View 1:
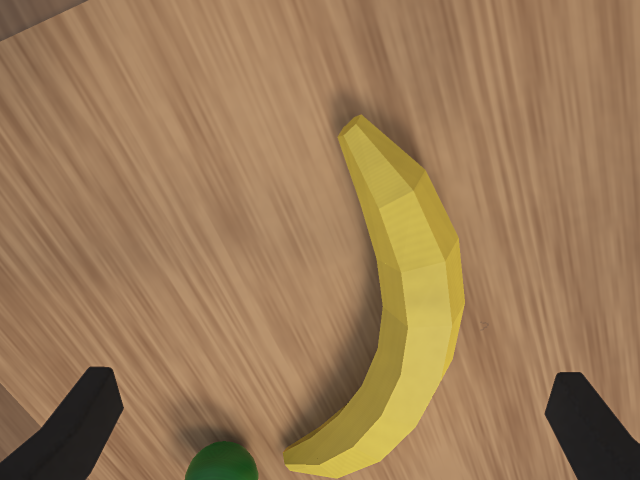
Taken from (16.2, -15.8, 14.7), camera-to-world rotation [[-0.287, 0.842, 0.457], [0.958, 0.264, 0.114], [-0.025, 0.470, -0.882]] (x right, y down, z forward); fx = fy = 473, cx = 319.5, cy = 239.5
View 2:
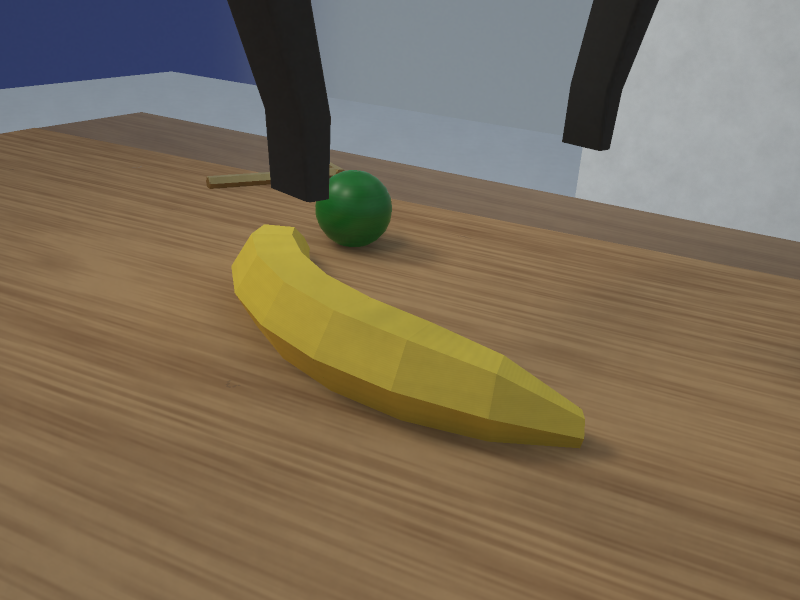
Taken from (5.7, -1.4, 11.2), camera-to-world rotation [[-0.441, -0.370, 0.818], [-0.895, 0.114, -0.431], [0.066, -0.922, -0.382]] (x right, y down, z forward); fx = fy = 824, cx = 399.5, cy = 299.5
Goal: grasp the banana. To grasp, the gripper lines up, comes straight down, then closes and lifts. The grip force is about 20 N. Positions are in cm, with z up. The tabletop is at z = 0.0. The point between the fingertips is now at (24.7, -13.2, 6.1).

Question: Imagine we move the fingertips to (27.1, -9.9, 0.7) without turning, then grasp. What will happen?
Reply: It's held firmly, and lifts cleanly.
